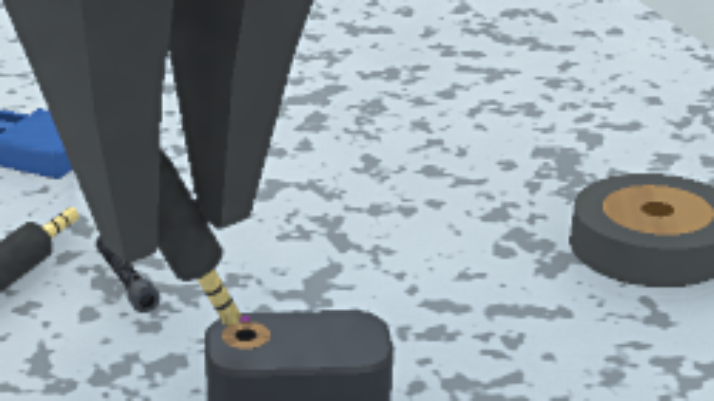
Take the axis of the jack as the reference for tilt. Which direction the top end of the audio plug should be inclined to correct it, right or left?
It should be inclined to the right.

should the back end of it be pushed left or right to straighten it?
right

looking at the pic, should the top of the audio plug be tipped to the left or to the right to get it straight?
right

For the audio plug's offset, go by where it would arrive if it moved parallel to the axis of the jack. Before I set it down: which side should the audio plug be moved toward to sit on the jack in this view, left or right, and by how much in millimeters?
Right, 2 millimeters

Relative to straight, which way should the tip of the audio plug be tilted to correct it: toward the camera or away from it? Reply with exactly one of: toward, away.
toward

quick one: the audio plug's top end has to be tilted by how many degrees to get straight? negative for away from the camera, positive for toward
-9°

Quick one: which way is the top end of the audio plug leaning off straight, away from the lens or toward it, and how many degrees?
Toward the lens, 9°

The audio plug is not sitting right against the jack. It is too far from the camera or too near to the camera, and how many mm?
Too near to the camera, by 4 mm.
